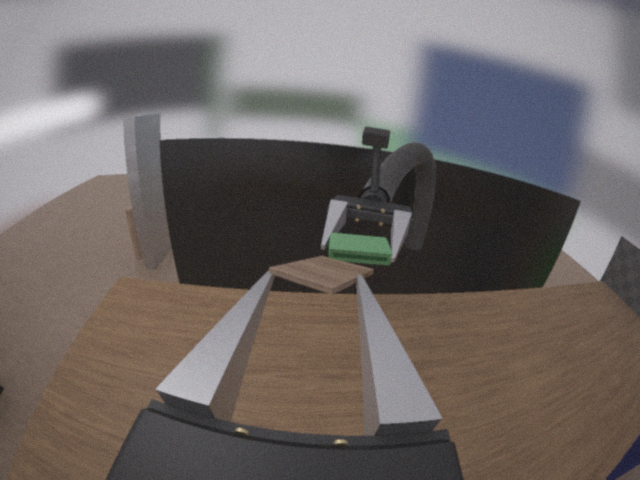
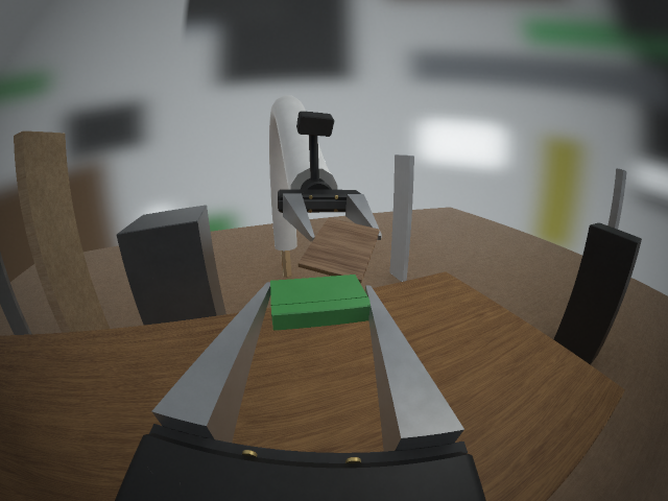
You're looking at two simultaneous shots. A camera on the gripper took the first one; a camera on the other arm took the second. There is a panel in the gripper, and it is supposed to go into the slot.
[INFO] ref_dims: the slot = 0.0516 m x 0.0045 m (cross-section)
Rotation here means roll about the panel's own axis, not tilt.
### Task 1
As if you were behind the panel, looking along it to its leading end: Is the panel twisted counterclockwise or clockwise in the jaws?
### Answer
clockwise
